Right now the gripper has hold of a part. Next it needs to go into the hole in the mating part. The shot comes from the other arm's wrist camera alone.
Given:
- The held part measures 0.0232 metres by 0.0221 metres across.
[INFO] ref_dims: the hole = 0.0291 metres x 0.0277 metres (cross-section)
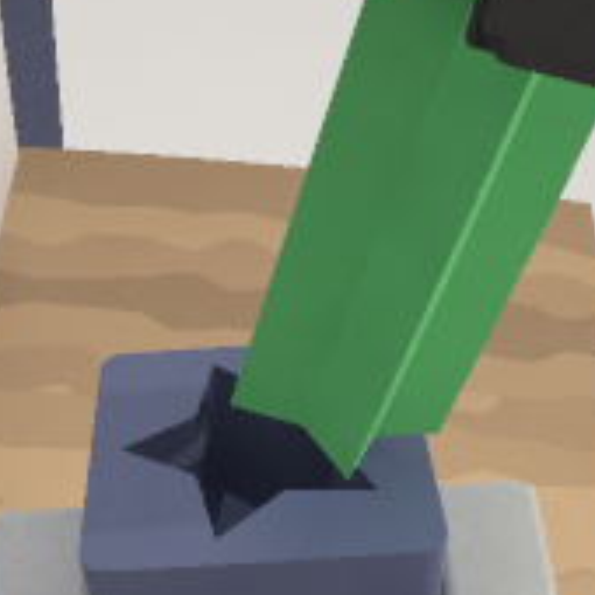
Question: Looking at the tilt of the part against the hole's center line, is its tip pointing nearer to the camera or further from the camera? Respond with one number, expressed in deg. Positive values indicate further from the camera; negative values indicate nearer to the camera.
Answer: 4
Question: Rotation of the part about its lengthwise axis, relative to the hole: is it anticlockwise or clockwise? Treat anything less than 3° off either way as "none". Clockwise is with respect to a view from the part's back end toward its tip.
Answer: anticlockwise
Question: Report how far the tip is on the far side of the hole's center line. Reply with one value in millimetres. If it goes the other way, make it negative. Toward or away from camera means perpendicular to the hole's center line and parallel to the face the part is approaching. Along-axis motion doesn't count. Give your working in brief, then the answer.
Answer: Tip at (333,394), hole at (257,440)
Gap along the axis ≈ 5.6 mm
Pushed straight in, it lands at (333,434)
Its miss has a component of 4.8 px further from the camera
Scale that way ≈ 5.99 px/mm
Offset = 4.8 / 5.99 = 0.8 mm
Answer: 0.8
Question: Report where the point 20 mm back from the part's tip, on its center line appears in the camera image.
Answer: (394,246)
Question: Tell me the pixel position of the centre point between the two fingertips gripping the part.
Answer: (494,21)
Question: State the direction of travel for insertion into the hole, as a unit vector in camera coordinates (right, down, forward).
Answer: [0.05, 0.74, 0.67]
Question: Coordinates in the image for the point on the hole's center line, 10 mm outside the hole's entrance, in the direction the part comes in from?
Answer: (252,369)
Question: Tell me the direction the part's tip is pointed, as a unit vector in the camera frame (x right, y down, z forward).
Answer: [-0.25, 0.67, 0.70]
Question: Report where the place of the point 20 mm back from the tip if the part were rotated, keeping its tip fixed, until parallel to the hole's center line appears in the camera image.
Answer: (333,233)
